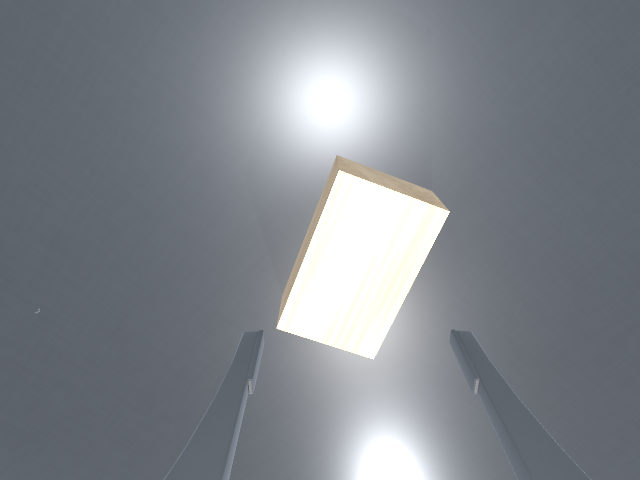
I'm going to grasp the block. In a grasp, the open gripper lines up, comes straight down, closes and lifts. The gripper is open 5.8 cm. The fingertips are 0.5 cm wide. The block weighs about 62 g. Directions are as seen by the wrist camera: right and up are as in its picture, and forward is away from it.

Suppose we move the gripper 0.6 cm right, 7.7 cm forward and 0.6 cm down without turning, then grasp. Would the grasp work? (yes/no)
no

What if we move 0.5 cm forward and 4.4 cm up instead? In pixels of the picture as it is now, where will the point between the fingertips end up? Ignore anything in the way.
(356, 196)

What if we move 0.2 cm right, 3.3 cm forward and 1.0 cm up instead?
(353, 291)
